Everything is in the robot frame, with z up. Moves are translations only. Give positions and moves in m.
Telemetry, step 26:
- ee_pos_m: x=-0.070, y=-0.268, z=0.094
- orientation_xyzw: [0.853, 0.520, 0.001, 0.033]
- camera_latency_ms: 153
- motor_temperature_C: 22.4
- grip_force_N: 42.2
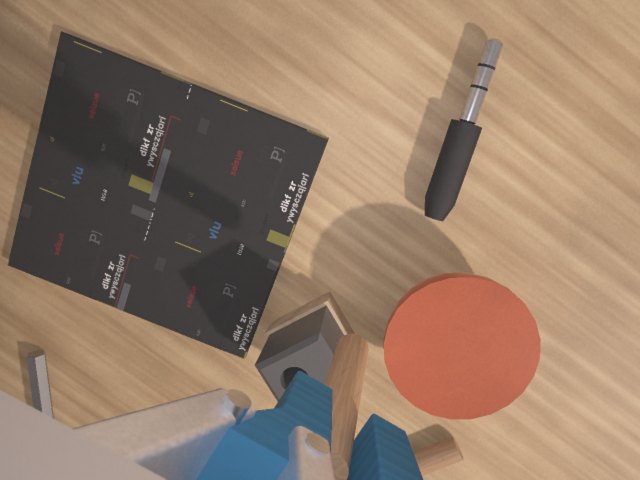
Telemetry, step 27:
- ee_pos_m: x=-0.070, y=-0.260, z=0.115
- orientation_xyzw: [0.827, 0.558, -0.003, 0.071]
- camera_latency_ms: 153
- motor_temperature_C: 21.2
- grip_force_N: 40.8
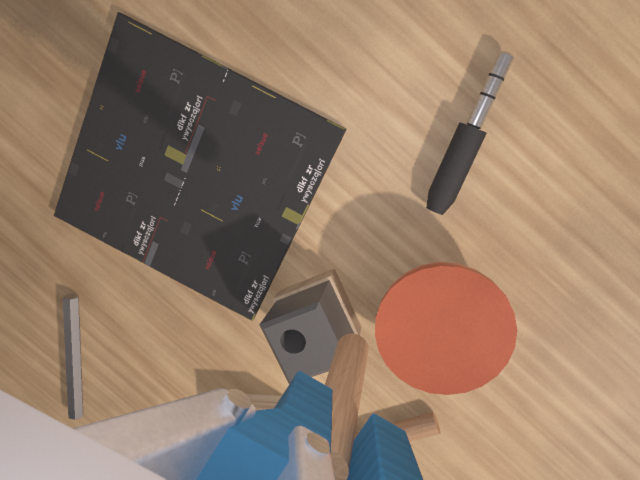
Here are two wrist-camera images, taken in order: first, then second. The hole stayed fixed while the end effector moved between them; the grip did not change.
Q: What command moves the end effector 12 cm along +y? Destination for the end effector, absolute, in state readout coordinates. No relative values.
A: x=-0.070, y=-0.140, z=0.115
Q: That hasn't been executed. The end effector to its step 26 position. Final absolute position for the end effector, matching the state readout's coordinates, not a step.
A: x=-0.070, y=-0.268, z=0.094
